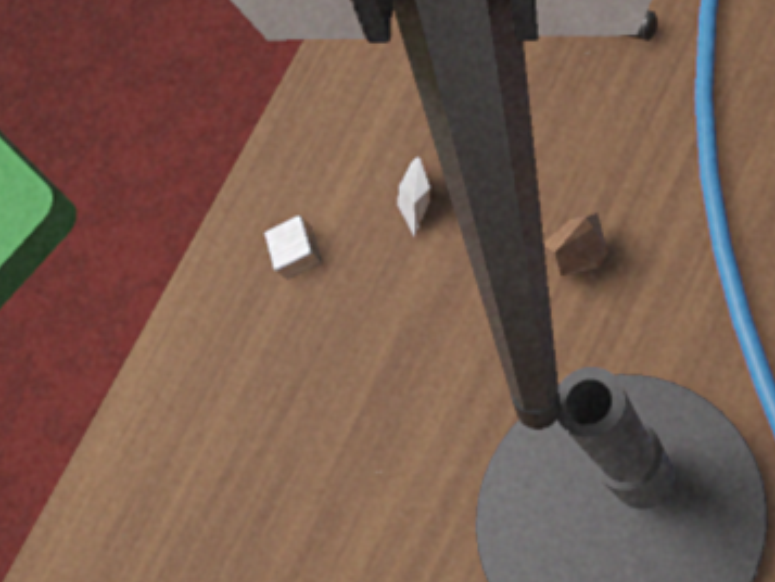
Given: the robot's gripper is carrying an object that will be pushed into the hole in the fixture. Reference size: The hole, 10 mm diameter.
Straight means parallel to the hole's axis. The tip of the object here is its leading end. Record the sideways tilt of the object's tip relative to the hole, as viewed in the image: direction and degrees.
Left, 13°

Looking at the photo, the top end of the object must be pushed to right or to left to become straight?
left

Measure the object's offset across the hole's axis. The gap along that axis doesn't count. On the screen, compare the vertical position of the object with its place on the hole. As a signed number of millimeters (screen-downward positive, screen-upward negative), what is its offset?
+1.8 mm

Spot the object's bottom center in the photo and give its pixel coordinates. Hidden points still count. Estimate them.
[538, 409]

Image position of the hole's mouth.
[588, 401]

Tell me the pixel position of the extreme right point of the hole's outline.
[612, 400]

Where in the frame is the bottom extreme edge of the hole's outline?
[588, 424]

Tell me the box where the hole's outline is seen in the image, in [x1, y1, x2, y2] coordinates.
[565, 378, 612, 424]

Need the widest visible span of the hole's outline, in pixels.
48

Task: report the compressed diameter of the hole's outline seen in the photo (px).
44

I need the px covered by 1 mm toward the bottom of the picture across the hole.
4.6

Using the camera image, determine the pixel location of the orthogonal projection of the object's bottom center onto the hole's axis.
[585, 397]

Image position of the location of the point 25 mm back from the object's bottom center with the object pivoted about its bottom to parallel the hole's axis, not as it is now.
[498, 367]

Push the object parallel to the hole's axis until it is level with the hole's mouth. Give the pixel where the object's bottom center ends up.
[542, 413]
